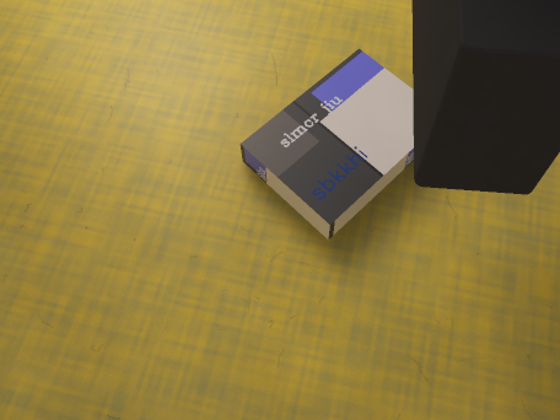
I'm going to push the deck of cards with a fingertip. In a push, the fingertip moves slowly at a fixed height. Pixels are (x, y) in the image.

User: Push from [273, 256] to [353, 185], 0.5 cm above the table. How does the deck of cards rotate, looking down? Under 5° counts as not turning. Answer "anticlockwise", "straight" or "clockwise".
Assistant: anticlockwise
